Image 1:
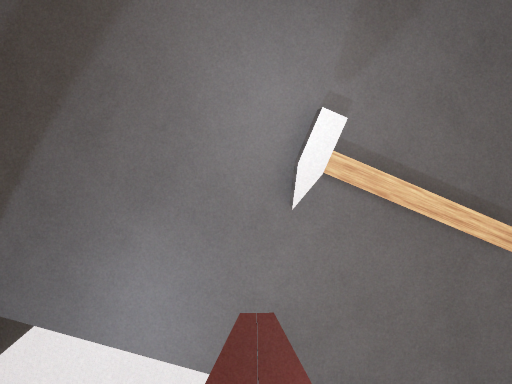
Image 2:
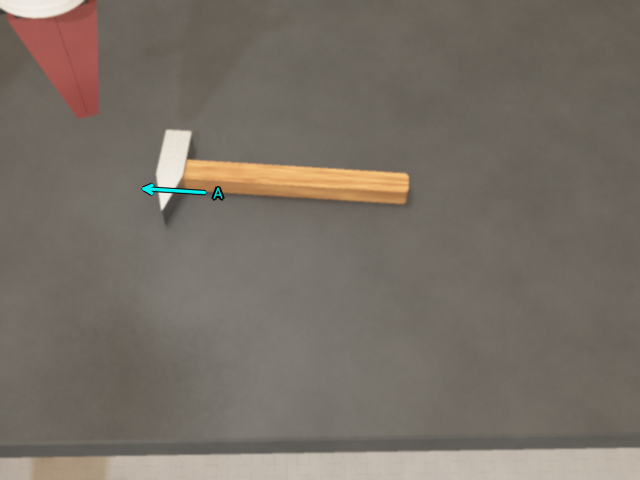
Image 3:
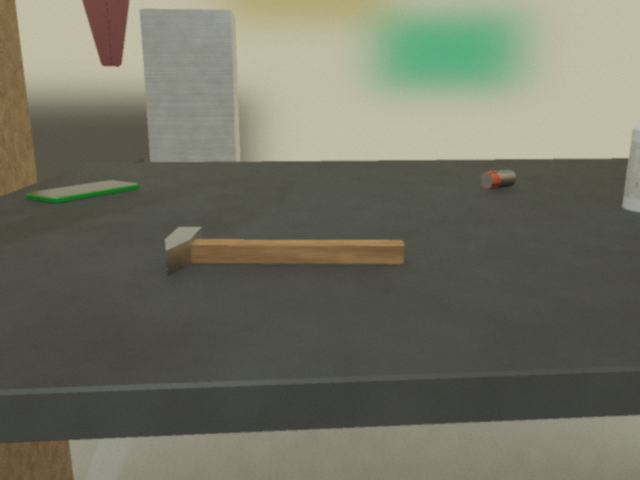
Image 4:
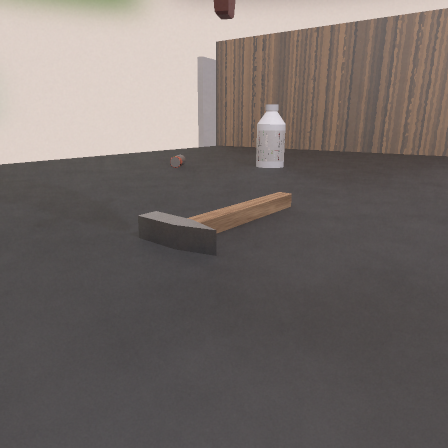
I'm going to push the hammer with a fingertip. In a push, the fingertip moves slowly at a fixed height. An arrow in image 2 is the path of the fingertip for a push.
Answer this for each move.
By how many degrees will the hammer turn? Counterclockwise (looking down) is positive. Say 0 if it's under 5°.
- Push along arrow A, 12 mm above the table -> -38
